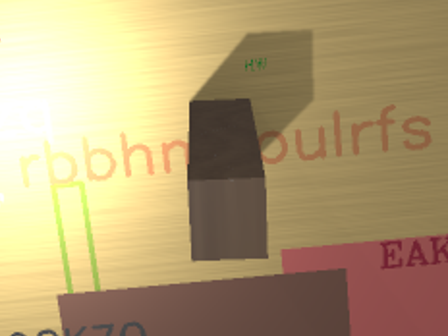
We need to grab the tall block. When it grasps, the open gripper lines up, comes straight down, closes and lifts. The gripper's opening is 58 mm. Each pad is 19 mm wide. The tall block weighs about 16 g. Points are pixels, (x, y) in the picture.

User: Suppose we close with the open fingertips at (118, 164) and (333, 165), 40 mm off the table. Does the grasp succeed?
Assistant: Yes.
